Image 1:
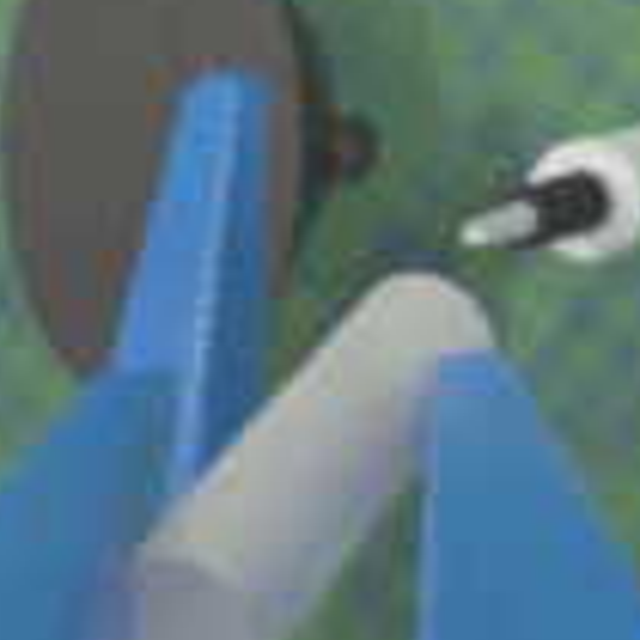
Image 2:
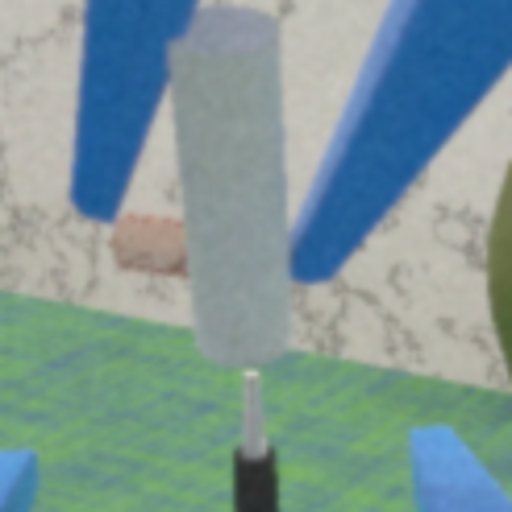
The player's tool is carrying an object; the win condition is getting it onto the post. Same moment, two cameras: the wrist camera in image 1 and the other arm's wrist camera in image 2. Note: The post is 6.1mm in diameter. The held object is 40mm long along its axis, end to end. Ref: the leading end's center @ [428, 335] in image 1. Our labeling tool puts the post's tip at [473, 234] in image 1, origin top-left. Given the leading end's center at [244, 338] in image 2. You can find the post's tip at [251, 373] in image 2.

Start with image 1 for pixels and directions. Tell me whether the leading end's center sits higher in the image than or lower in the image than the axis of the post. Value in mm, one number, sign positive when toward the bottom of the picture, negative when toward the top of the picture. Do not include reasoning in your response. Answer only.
6.6
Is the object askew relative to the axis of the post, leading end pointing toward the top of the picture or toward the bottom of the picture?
Up
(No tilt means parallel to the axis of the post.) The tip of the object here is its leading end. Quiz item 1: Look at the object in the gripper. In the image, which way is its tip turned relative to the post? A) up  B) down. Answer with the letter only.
A
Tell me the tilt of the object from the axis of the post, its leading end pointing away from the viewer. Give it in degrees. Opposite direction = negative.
-9
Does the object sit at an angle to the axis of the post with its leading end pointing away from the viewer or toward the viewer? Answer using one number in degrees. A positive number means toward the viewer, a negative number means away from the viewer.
9
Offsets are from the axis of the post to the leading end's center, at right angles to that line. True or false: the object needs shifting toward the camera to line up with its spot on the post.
True
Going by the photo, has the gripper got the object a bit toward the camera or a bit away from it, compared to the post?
A bit away from the camera, 3.3 mm.
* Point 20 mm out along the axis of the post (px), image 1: [372, 264]
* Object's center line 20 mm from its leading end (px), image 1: [318, 468]
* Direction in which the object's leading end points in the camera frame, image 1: [0.33, -0.36, 0.87]
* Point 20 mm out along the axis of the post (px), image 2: [245, 218]
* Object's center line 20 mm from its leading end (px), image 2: [234, 196]
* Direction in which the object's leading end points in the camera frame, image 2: [-0.01, 0.81, 0.58]
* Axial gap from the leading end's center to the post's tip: 7.4 mm
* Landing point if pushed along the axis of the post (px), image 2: [246, 396]
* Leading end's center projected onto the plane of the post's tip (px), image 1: [463, 321]
